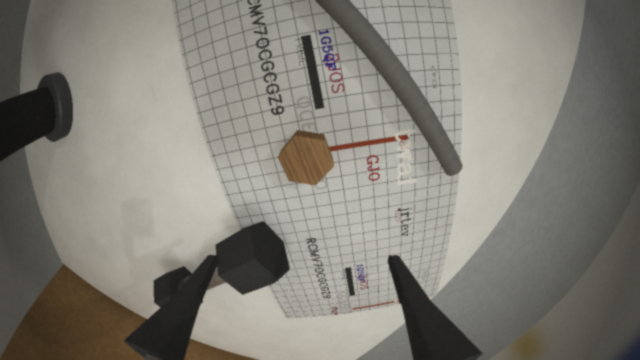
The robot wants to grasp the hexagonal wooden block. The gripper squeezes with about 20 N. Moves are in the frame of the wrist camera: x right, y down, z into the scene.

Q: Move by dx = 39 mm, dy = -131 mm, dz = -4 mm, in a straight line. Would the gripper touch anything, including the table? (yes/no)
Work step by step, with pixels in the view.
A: Path of the gripper's tip: [300, 261] to [365, 43]
Height above the table: 85 mm to 30 mm
Nothing is in the way.
Answer: no

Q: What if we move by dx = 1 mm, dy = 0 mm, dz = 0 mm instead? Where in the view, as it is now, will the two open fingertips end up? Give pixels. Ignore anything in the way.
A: [219, 257] and [389, 258]

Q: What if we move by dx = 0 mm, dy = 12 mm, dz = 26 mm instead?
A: [233, 262] and [376, 262]

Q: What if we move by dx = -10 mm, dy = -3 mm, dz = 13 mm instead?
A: [212, 246] and [367, 248]

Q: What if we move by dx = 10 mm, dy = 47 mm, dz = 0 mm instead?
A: [241, 322] and [396, 321]
